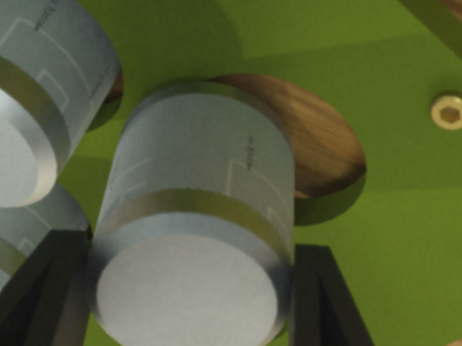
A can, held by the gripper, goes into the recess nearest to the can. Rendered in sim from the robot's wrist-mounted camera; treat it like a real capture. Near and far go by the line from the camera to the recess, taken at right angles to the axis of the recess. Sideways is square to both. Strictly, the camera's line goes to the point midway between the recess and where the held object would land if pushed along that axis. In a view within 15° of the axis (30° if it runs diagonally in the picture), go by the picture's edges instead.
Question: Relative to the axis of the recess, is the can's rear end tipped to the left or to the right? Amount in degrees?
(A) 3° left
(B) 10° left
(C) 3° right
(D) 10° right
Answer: D
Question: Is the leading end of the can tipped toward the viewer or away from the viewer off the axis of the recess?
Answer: Away
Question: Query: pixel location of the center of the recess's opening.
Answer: (267, 155)
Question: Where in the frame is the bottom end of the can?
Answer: (207, 151)
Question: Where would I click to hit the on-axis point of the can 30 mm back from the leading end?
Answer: (192, 269)
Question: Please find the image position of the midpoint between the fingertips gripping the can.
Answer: (191, 273)
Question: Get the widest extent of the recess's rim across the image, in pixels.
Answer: 205 px
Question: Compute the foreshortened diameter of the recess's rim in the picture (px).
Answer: 141 px
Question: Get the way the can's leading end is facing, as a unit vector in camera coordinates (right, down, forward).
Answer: [-0.03, -0.66, 0.75]
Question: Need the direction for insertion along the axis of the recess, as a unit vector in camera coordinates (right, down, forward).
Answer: [0.23, -0.75, 0.62]
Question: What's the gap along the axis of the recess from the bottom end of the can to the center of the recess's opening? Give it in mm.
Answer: 3.8 mm
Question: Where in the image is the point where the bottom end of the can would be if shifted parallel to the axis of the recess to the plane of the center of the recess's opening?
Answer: (214, 136)
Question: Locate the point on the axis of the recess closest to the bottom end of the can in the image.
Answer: (261, 170)
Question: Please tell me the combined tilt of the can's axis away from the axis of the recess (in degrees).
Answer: 17°
